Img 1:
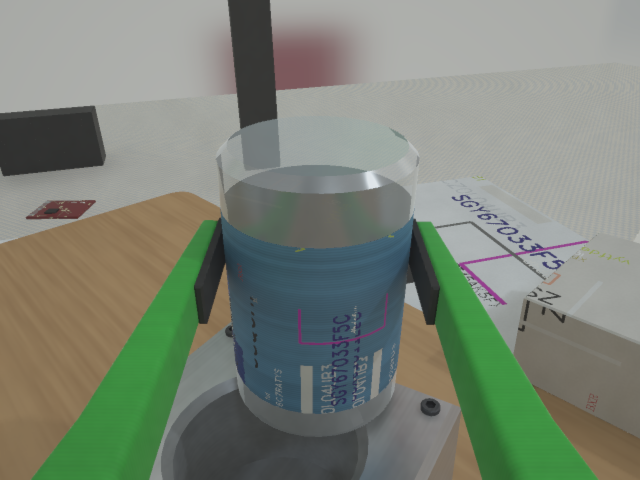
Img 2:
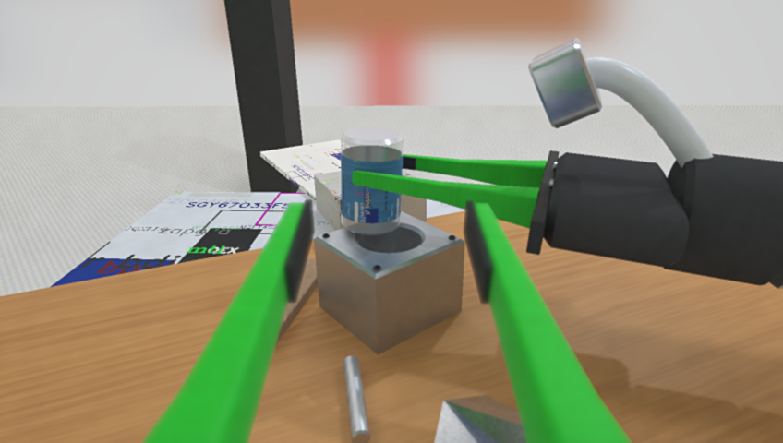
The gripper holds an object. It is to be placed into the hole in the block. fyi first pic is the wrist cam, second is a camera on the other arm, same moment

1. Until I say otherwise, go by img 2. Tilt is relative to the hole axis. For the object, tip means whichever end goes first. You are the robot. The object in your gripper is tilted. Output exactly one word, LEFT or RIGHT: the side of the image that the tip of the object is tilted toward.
LEFT

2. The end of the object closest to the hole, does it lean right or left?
It leans left.

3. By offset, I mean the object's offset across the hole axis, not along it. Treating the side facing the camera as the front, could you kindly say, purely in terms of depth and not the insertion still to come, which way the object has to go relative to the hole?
Toward the front

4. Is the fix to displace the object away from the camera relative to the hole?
No

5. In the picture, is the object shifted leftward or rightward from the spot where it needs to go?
It's shifted leftward.

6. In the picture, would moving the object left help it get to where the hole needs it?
No

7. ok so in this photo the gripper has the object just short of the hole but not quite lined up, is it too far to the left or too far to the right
too far to the left
